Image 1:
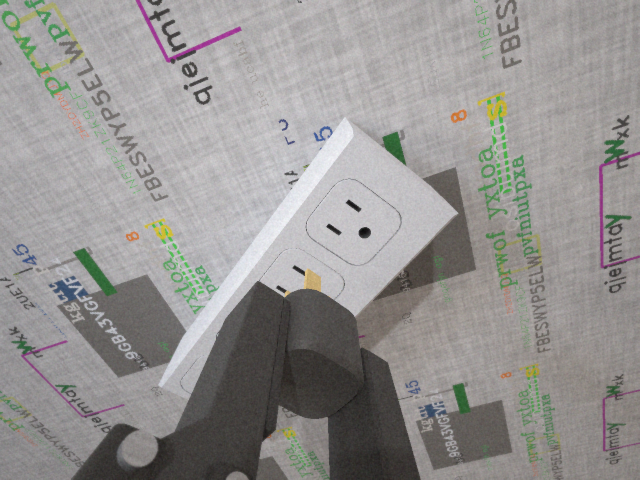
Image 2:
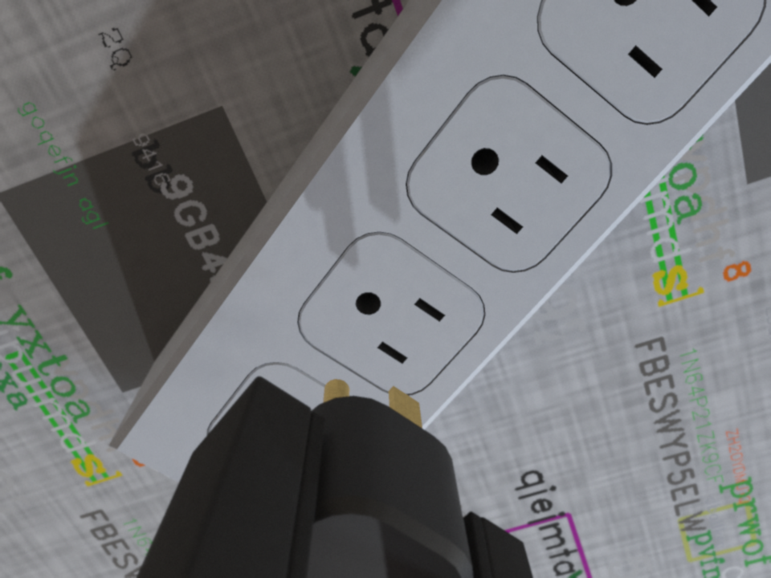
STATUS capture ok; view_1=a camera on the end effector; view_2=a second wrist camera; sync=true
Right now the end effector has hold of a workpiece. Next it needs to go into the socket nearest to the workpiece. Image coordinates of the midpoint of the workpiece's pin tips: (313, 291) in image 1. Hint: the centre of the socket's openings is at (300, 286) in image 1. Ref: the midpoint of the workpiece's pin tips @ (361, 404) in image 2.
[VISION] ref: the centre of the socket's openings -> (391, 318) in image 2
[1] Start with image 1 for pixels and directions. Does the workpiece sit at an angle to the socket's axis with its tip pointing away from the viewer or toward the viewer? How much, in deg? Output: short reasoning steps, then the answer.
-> If it were straight, the workpiece would be seen about 34° from end-on
It's seen about 35° from end-on
Its tail end leans 35 - 34 = 1° away from the viewer, so its tip points toward the viewer
Answer: 1° toward
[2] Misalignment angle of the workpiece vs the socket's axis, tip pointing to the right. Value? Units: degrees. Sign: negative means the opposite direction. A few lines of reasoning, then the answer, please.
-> Tip at (313, 291)
30 mm back along its center line: (310, 348)
If it were straight, that would be at (312, 347)
The difference has a component of 2.0 px to the left
At about 3.26 px/mm, that's 2.0 / 3.26 = 0.6 mm
Its tail end leans asin(0.6 / 30) = 1° that way, so its tip points to the right
Answer: 1
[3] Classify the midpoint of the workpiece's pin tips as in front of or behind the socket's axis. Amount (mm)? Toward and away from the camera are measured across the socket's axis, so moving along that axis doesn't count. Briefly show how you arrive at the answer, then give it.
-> Image 1: tip at (313, 291), socket at (300, 286)
Image 2: tip at (361, 404), socket at (391, 318)
Let g be the gap along the axis, d the offset away from image 1's camera, and s the offset to the right in image 1
s ≈ 5.3 mm
In image 1 it looks 1.6 mm out along the axis: 0.55 g + 0.83 d - 0.03 s = 1.6
In image 2 it looks 16.1 mm out along the axis: 0.47 g - 0.88 d - 0.08 s = 16.1
Solving: g = 17.5 mm, d = -9.5 mm
Answer: 9.5 mm in front
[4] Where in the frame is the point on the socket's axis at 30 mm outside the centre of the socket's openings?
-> (297, 332)
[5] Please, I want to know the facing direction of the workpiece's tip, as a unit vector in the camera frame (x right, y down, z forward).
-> [0.01, -0.45, 0.89]
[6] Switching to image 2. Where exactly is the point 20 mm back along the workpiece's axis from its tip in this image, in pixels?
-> (361, 473)
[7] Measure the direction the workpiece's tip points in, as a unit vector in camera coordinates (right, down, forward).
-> [-0.03, -0.42, 0.91]
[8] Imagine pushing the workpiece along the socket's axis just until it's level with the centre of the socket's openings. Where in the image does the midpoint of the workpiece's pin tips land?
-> (363, 357)
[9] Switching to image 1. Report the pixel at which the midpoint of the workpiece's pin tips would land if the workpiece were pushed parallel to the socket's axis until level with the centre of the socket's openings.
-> (313, 268)
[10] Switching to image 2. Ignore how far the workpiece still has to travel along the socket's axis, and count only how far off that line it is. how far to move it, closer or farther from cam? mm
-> closer, 9.2 mm
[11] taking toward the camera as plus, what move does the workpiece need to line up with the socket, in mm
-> +9.2 mm
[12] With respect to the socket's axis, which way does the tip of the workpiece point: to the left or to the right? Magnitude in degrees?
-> 1° left
